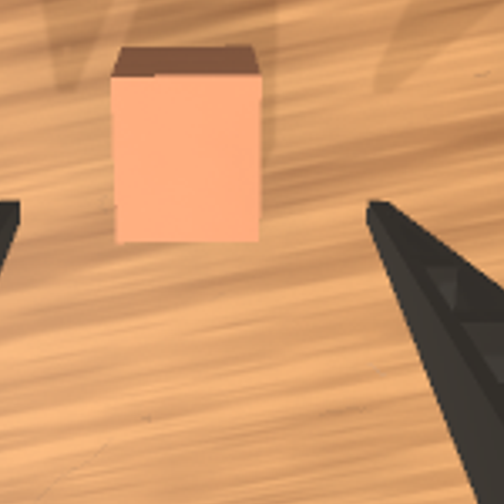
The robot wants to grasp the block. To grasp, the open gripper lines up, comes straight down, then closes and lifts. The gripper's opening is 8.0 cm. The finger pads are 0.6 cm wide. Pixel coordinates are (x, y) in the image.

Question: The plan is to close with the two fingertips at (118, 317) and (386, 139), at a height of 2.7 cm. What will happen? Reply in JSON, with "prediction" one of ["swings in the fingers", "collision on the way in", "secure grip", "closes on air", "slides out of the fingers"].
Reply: {"prediction": "closes on air"}
